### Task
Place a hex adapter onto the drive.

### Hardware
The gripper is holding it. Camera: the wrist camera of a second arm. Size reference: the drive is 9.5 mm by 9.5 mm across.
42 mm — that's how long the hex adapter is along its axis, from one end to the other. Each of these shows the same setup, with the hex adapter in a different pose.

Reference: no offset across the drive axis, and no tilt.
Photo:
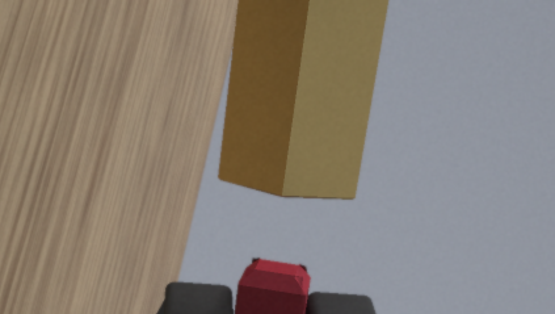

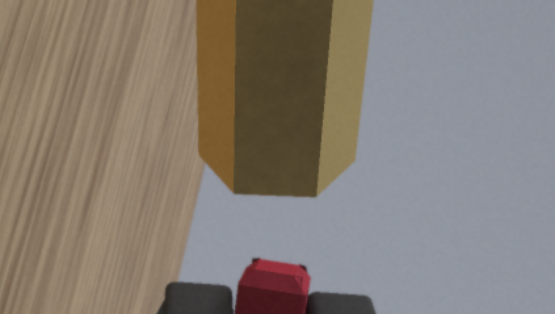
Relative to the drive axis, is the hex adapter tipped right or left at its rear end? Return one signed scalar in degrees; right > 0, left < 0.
-4
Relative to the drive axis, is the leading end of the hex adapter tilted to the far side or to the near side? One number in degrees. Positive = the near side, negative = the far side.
-22
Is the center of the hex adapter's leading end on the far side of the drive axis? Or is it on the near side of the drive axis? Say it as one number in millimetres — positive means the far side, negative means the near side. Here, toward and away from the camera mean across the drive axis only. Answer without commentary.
-1

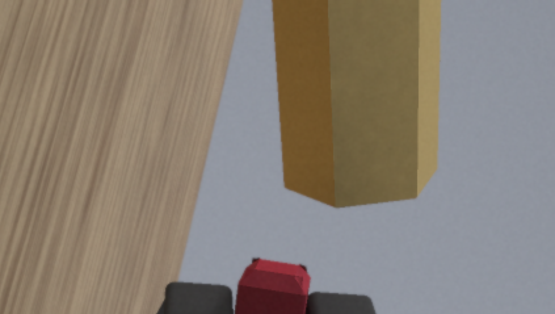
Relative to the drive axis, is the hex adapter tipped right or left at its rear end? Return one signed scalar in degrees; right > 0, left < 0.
-11
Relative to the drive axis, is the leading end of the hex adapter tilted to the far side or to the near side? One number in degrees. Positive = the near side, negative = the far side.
-11
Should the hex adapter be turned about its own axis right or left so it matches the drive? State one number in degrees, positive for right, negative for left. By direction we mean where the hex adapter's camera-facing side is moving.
+16

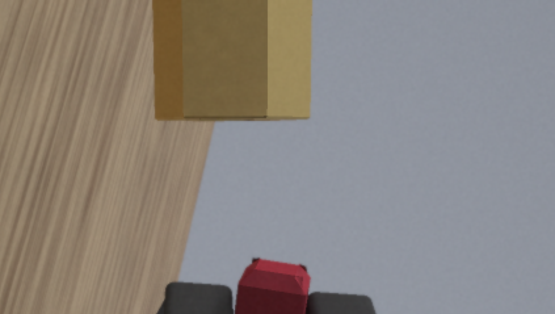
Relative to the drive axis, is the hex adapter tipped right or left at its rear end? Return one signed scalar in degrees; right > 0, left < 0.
-7
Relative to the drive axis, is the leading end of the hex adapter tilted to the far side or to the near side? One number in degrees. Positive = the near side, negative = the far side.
+8
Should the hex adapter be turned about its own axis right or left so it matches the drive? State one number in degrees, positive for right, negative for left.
-33
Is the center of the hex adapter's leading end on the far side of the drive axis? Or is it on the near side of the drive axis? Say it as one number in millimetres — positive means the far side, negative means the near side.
+1

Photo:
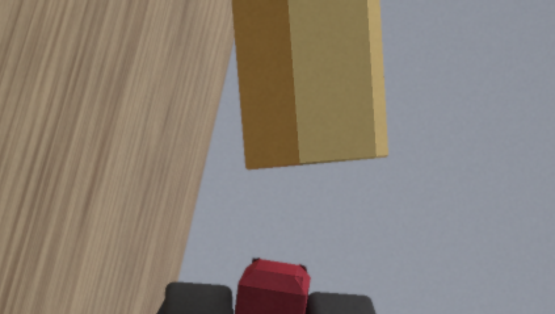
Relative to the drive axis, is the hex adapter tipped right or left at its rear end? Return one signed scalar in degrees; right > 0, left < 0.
-13
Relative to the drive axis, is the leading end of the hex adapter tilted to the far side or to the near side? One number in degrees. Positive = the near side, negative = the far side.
+9
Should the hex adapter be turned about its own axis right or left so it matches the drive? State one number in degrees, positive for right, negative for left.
+10
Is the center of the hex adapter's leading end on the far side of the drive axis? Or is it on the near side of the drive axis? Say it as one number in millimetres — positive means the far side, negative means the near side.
+6

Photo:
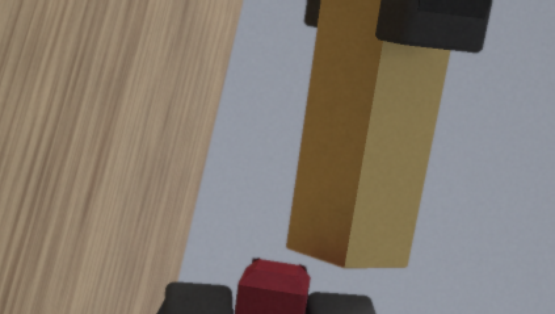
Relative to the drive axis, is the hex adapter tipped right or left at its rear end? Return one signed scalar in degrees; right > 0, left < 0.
0
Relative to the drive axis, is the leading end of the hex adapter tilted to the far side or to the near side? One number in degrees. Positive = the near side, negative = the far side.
-2
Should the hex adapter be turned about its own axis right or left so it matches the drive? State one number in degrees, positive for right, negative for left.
0
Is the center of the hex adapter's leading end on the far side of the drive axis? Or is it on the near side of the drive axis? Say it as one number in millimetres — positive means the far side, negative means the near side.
+14

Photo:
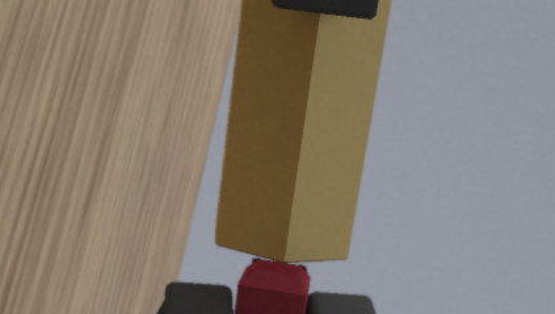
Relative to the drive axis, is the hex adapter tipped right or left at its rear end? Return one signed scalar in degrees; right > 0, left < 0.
0
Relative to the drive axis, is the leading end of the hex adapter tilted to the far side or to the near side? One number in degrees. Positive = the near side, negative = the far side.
0
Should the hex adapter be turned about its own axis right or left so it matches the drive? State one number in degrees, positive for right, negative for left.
-9
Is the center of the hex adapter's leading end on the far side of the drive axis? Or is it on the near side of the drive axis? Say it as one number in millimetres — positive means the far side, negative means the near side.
+2

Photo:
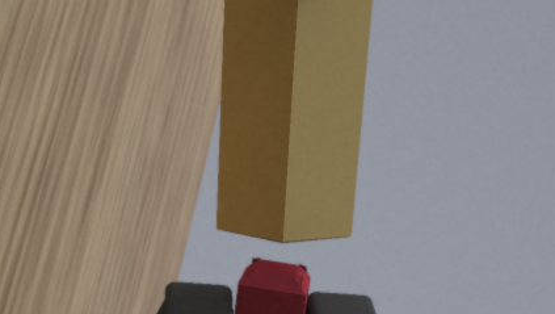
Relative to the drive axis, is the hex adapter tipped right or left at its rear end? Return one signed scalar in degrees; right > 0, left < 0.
-4
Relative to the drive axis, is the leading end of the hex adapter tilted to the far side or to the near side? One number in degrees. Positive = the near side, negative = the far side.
-1
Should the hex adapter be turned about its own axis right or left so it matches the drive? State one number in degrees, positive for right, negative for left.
-5
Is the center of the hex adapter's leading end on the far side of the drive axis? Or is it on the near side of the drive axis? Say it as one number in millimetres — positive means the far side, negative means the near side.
+1
